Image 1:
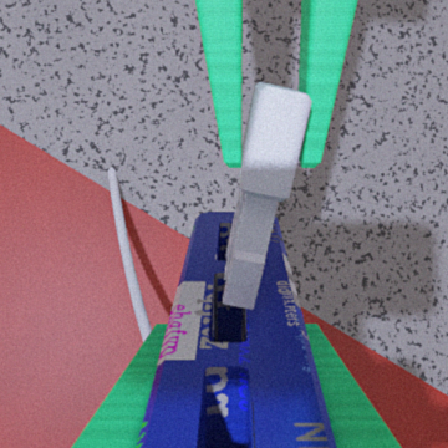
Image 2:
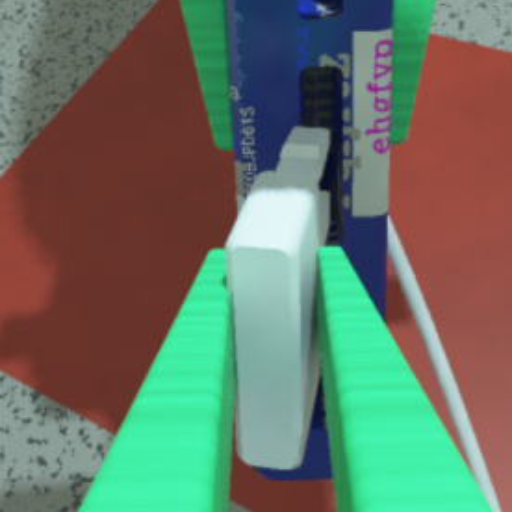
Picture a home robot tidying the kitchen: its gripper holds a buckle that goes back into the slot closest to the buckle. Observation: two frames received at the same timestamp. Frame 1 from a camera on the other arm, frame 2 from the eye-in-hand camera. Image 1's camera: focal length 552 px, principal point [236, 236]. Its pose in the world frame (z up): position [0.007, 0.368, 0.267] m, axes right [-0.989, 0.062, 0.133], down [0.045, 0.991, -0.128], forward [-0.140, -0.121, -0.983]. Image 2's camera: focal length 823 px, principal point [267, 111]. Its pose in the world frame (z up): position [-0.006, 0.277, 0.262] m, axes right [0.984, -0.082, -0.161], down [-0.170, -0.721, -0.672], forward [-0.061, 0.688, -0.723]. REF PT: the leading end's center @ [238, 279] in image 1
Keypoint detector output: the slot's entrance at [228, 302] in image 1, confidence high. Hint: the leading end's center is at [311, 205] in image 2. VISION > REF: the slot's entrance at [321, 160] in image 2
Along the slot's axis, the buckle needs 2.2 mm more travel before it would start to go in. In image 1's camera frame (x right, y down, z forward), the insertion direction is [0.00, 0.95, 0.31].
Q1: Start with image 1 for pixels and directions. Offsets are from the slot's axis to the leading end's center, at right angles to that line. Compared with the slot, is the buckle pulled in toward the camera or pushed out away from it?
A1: Pushed out
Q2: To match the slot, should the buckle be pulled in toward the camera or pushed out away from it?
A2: Pulled in
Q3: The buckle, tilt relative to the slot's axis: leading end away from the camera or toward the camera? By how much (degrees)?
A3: Toward, 1°
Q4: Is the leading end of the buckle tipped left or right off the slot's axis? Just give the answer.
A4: Left
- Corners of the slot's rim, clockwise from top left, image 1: [214, 272], [245, 272], [247, 342], [207, 342]
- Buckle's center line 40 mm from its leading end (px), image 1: [278, 95]
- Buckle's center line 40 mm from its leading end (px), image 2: [266, 356]
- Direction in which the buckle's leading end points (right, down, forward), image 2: [0.19, -0.38, 0.90]
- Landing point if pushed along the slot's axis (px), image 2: [310, 200]
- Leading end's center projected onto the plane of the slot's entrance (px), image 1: [238, 288]
